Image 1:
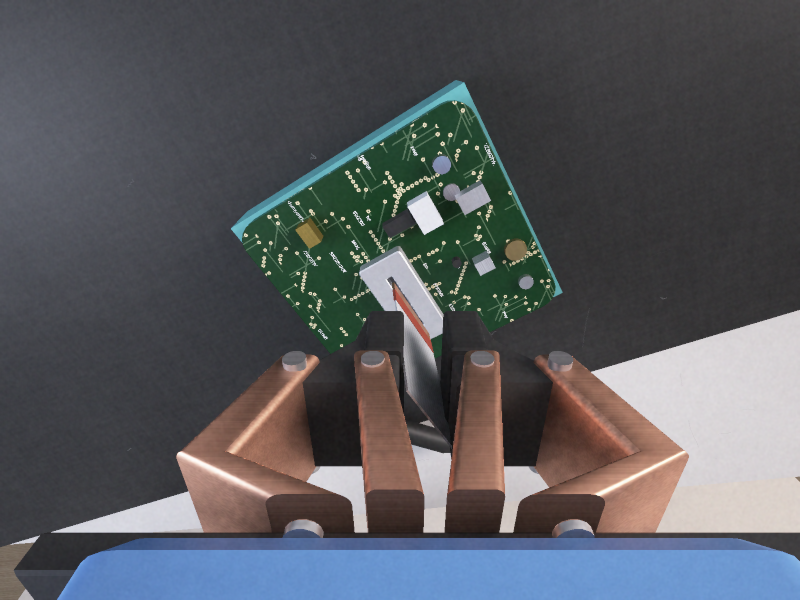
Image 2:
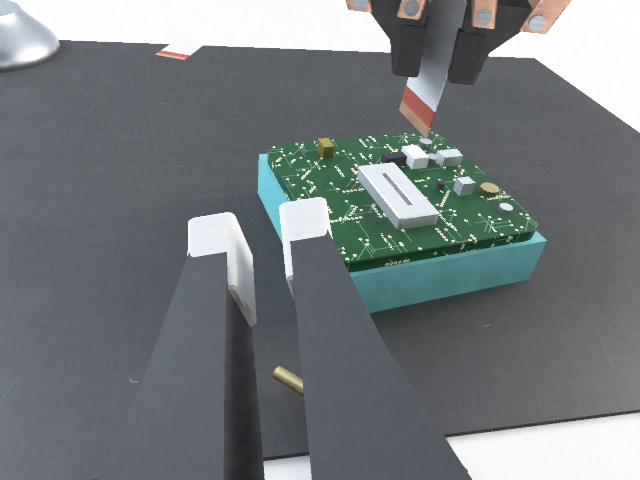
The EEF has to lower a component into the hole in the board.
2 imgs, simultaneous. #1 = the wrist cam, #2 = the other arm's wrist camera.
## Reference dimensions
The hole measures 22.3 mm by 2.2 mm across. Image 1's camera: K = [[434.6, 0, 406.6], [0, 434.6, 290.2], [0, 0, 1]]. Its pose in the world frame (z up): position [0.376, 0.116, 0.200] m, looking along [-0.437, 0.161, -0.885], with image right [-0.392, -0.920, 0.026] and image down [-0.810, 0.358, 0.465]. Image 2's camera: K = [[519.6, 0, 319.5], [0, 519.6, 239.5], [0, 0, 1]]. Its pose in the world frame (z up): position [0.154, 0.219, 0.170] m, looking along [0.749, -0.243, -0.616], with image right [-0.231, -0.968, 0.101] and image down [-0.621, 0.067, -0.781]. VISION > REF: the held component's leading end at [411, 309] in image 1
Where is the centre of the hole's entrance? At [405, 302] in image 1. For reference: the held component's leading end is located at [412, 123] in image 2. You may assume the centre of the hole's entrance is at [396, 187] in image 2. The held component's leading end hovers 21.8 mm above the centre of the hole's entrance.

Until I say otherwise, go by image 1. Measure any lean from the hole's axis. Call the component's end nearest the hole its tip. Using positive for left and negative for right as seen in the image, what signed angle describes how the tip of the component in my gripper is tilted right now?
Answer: 4°
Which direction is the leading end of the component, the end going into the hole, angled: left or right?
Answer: left
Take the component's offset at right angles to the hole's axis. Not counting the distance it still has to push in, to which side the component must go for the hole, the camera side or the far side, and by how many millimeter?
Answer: To the far side, 10.1 mm.
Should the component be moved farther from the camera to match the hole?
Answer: Yes
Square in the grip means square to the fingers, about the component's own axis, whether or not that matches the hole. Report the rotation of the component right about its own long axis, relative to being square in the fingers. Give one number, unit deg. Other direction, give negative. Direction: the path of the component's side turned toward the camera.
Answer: -30
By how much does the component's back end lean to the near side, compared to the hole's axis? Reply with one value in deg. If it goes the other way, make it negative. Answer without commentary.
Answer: -1
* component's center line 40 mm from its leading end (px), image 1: [429, 405]
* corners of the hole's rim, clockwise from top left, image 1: [386, 279], [392, 276], [424, 324], [418, 327]
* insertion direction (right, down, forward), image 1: [-0.03, -0.47, 0.88]
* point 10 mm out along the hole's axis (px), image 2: [402, 164]
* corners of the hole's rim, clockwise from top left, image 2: [381, 172], [386, 172], [413, 204], [408, 204]
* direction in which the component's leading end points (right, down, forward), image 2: [-0.16, 0.76, 0.63]
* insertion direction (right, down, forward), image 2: [-0.10, 0.78, 0.62]
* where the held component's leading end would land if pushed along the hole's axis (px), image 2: [400, 174]
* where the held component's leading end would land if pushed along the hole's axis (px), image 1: [408, 276]
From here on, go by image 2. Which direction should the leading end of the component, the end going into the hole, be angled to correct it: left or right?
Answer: right
